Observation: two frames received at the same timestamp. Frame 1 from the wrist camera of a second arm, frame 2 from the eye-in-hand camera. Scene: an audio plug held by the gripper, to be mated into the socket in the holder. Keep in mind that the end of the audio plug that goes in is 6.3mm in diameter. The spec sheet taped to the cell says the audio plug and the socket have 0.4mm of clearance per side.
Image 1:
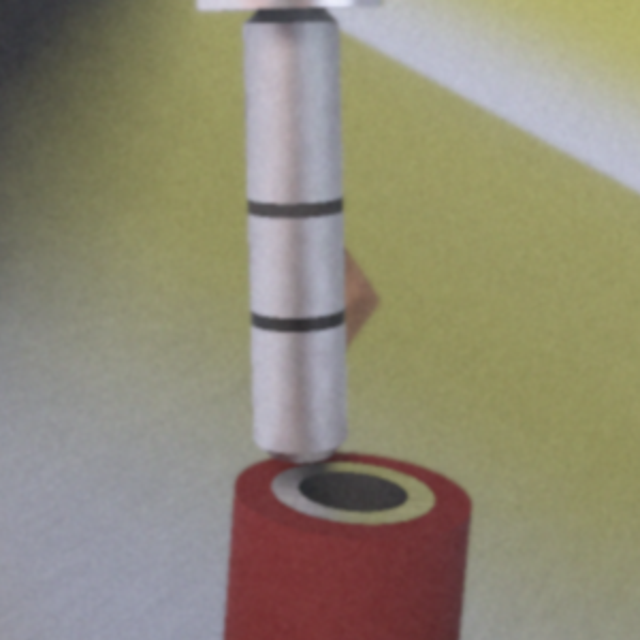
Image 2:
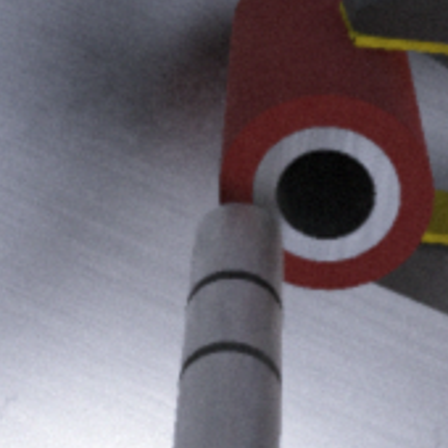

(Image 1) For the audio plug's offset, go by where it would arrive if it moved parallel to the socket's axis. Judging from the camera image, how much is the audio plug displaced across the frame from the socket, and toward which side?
3.6 mm toward the left

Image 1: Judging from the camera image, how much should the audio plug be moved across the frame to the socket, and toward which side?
3.6 mm toward the right

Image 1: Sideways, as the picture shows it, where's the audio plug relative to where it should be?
Too far left

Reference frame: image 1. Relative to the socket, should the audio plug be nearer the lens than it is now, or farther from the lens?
Nearer

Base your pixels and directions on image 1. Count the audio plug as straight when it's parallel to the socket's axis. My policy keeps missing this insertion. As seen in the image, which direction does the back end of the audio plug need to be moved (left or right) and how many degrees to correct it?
Right, 6 degrees

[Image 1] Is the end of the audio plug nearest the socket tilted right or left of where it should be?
right

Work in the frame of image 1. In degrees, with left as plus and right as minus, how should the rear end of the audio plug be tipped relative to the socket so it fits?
-6°
